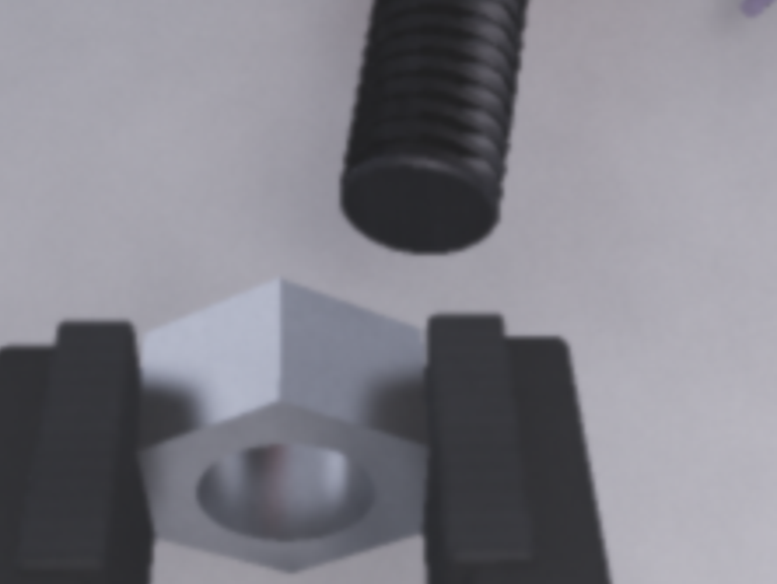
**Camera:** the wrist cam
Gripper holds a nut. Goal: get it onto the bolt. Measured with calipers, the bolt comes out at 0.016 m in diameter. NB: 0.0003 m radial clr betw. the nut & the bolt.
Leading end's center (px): (286, 377)
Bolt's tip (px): (417, 212)
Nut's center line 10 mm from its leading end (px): (286, 463)
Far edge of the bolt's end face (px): (408, 253)
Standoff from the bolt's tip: 15 mm
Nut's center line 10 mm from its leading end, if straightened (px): (269, 470)
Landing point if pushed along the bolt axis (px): (310, 247)
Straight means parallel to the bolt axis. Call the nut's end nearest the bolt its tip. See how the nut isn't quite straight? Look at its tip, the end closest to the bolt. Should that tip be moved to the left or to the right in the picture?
Right
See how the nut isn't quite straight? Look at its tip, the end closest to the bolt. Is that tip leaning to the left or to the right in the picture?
Left
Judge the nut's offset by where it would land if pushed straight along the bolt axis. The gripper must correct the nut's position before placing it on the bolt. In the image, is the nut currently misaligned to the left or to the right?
To the left
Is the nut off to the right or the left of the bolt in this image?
The left
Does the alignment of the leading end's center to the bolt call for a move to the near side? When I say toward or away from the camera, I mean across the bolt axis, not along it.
Yes
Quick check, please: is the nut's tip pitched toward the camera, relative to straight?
No
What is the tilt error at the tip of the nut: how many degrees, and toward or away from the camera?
10.1° away from the camera
